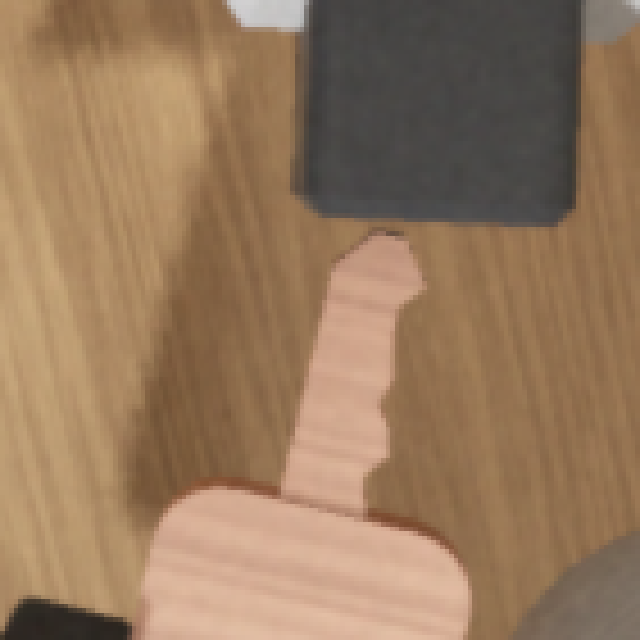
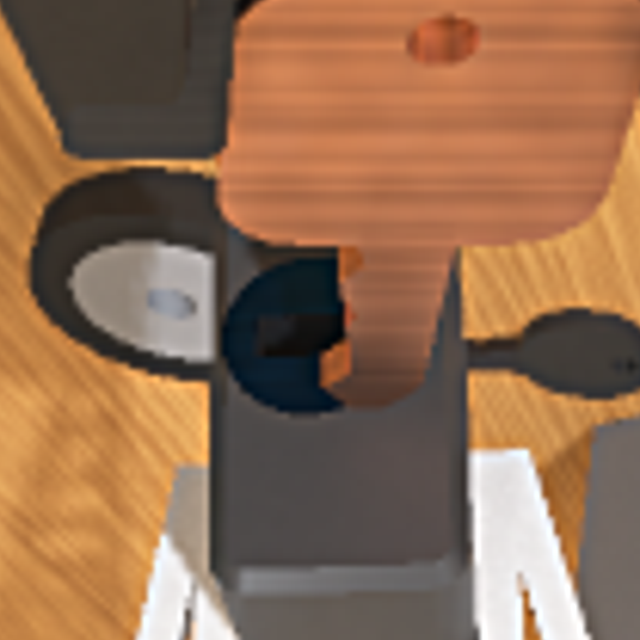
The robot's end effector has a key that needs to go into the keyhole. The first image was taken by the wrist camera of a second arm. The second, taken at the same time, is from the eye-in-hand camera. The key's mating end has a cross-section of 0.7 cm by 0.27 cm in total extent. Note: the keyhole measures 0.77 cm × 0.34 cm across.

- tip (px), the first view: (390, 233)
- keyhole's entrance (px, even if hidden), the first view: (439, 217)
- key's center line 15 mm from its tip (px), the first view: (343, 433)
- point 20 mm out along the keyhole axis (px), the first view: (429, 486)
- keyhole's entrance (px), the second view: (309, 334)
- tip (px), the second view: (365, 393)
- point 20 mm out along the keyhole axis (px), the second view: (278, 192)
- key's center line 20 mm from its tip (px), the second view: (399, 224)
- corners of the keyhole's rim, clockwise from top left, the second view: (257, 317), (361, 311), (362, 352), (256, 358)
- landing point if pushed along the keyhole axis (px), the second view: (366, 401)
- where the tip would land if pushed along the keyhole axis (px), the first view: (391, 217)
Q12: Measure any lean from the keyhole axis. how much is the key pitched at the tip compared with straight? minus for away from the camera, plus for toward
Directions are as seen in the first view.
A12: +5°
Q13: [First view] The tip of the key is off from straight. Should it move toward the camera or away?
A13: away
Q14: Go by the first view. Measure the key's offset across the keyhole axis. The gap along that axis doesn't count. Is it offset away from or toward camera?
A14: Toward
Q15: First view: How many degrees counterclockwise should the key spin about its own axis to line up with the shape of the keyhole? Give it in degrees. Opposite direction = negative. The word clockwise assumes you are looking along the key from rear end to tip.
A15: -2
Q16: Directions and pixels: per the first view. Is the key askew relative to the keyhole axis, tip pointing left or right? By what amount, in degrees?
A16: right, 11°
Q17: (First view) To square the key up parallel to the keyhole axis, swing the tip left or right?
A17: left
